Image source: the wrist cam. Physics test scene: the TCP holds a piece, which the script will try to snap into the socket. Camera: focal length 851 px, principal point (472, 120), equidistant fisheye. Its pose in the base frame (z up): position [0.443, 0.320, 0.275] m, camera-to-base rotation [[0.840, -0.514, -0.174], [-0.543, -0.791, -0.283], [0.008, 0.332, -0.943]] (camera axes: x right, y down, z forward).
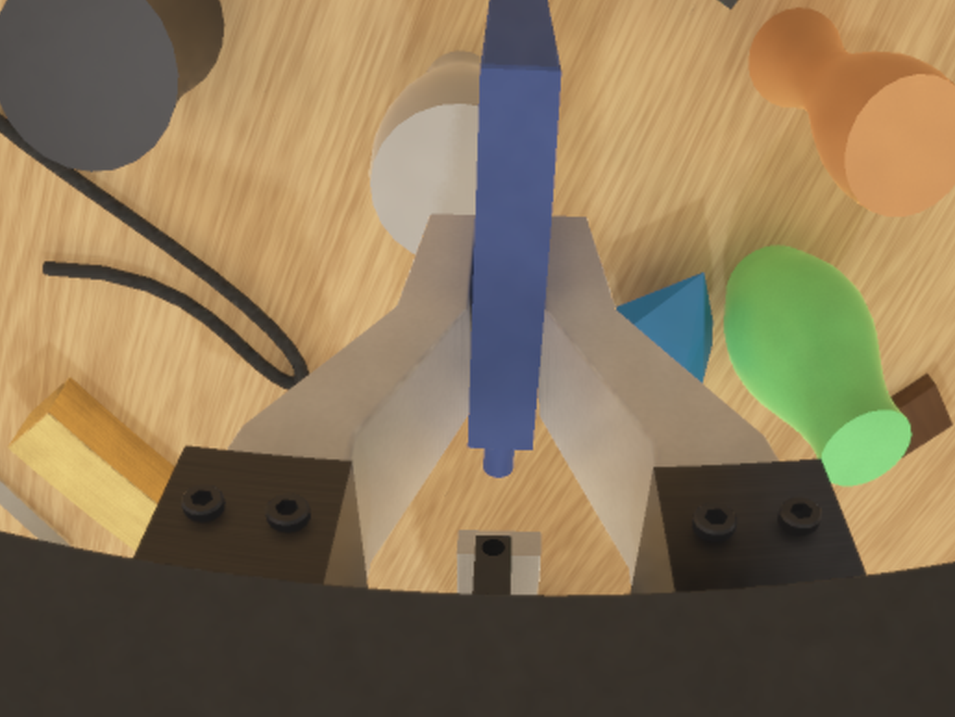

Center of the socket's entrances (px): (491, 604)
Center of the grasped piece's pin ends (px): (499, 408)
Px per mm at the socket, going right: 5.1
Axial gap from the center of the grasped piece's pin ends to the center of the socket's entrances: 46.0 mm
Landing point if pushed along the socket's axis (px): (495, 575)

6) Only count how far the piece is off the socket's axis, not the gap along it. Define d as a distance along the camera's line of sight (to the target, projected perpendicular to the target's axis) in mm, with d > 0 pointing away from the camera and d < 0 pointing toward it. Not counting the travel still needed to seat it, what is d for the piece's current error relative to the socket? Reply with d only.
8.0

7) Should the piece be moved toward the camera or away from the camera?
toward the camera

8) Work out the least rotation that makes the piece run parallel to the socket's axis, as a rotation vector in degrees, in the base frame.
[1, 0, 2]

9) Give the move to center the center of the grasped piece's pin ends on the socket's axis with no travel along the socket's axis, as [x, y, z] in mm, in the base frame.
[-1.0, 0.4, 7.9]

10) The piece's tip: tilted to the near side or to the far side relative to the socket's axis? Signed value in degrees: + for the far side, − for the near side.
-0.8

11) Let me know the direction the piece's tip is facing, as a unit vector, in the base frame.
[-0.57, -0.82, -0.01]

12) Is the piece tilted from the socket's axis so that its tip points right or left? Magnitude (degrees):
Left, 1.5°

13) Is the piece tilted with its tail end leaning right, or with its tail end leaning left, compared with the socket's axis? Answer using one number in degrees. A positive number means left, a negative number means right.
-1.5
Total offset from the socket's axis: 8.0 mm
